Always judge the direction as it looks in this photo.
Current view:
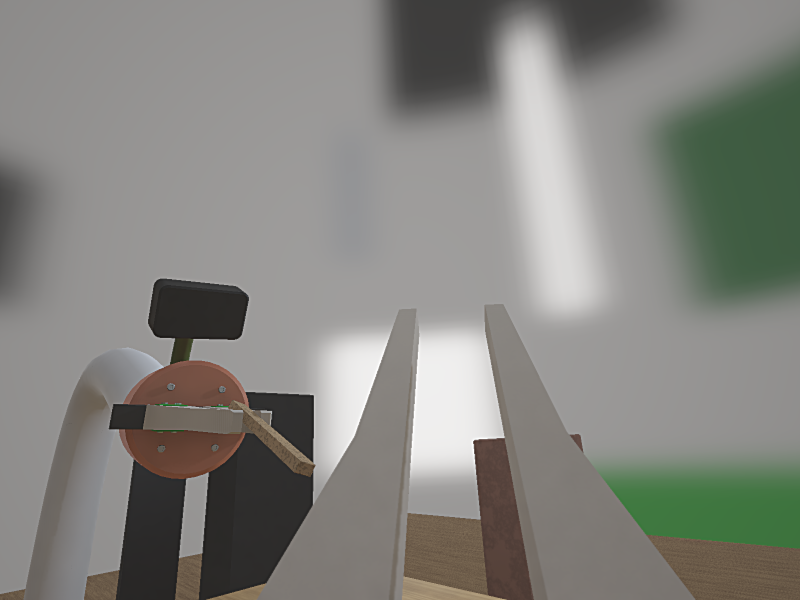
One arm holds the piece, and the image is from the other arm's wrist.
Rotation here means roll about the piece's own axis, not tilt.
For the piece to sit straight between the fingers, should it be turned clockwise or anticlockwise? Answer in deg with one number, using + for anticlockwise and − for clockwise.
18.1
